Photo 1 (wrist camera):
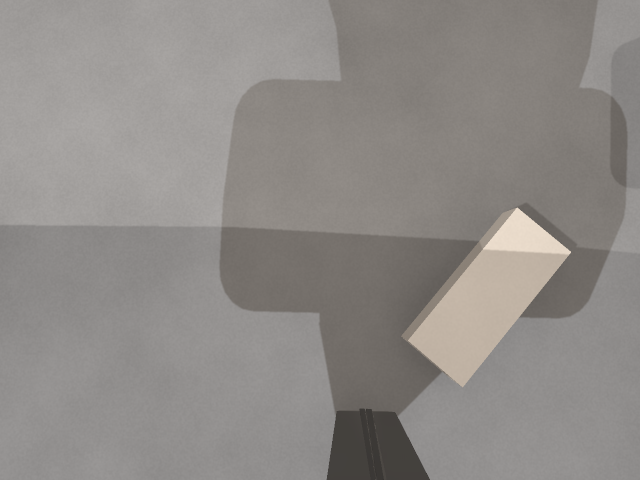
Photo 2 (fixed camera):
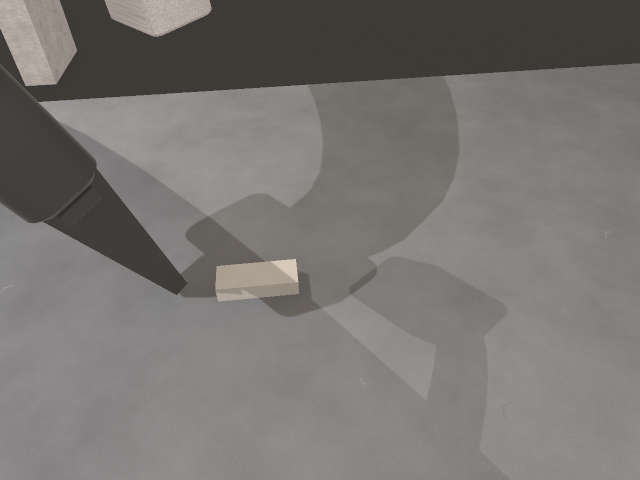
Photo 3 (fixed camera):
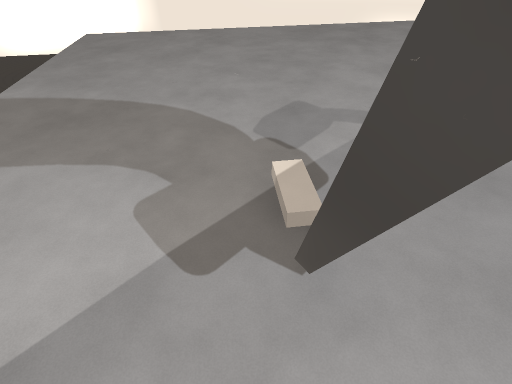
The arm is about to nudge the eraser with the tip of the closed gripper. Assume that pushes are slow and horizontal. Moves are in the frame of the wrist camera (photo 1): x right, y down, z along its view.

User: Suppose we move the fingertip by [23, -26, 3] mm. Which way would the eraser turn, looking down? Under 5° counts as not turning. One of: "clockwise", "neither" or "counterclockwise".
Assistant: neither
